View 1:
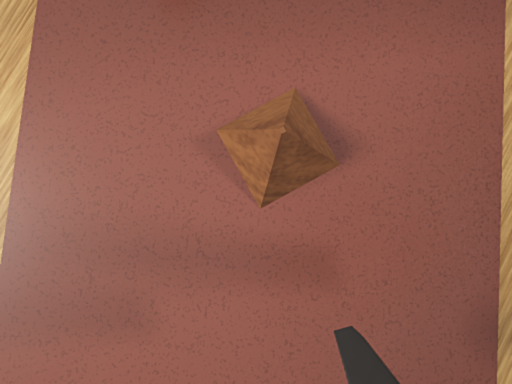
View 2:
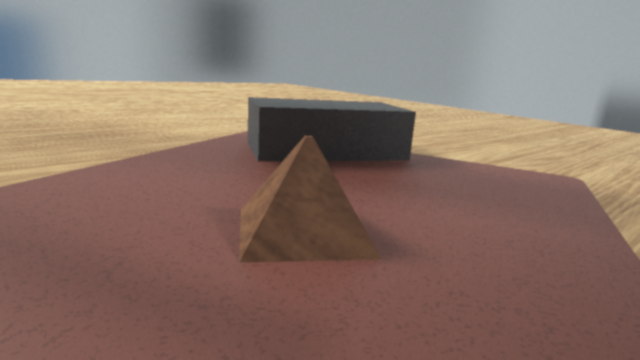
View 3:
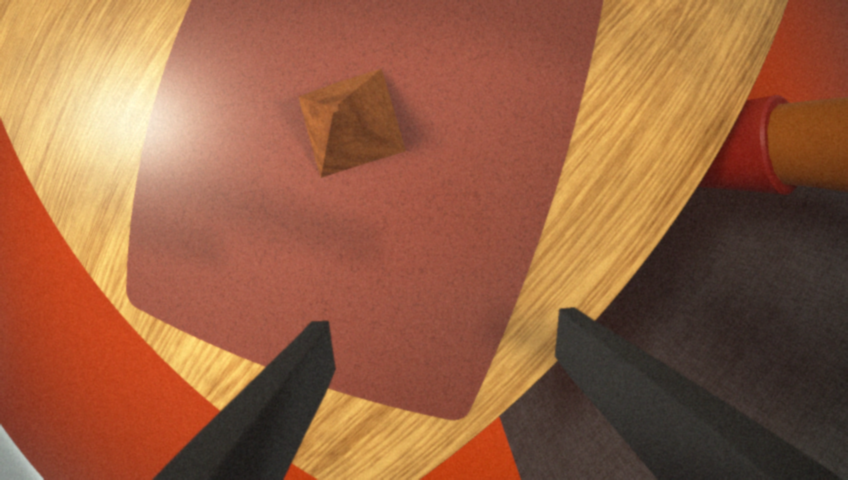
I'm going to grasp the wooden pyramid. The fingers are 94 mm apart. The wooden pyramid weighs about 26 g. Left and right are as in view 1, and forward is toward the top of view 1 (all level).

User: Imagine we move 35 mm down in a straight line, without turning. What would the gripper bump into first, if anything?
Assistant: Nothing
